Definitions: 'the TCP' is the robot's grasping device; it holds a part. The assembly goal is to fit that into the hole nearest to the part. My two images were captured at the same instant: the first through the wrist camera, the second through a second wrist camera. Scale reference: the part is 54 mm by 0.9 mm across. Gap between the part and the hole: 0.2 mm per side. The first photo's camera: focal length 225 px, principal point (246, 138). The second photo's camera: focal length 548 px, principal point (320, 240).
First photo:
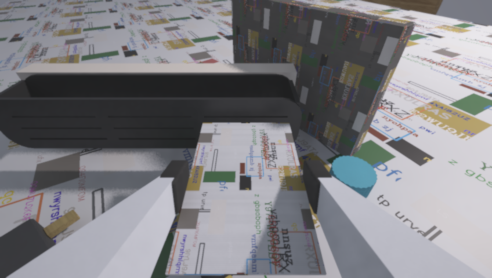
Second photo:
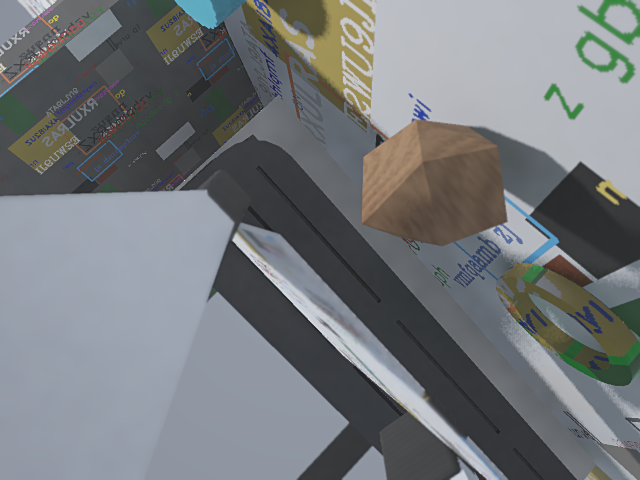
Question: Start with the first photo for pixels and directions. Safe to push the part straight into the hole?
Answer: Yes. It's lined up and straight, so slide it straight in.
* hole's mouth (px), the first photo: (245, 116)
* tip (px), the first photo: (246, 123)
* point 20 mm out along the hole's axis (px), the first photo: (245, 136)
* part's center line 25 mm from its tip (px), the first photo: (246, 150)
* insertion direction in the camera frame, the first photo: [0.00, -0.65, 0.76]
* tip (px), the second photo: (279, 287)
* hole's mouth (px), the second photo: (274, 283)
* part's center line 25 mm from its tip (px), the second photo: (302, 304)
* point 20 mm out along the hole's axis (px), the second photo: (290, 295)
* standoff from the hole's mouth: 7.0 mm
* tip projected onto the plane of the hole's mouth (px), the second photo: (274, 283)
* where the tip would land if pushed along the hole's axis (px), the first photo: (246, 116)
